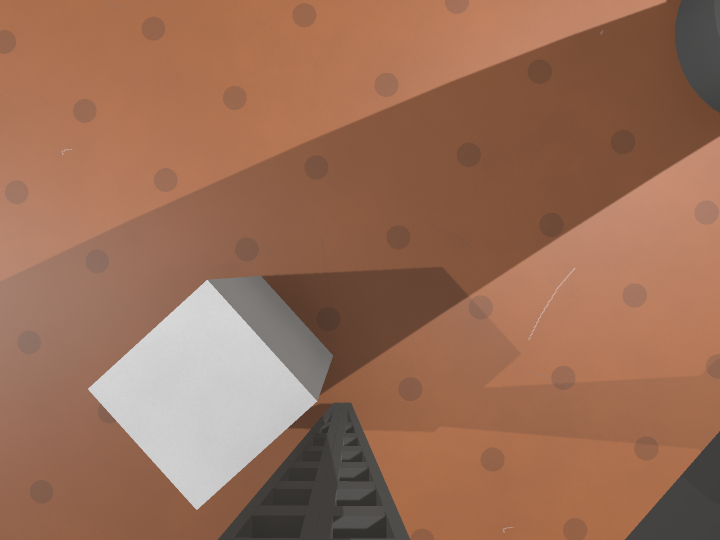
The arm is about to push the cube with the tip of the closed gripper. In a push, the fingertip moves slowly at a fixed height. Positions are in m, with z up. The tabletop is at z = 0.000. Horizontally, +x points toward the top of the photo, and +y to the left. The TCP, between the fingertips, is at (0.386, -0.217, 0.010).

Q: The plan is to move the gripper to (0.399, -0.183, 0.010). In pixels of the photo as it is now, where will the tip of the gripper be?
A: (268, 387)

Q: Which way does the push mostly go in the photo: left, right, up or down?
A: left

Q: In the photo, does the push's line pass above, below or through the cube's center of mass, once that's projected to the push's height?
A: Below it

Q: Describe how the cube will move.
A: It slides, and turns clockwise by about 10° (seen from above).

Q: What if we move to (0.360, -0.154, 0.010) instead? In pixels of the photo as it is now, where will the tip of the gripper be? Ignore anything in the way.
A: (208, 472)

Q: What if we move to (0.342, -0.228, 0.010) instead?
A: (366, 511)

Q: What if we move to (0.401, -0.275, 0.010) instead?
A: (470, 383)

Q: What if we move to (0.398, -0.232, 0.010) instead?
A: (375, 390)

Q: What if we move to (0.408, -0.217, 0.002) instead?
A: (343, 364)
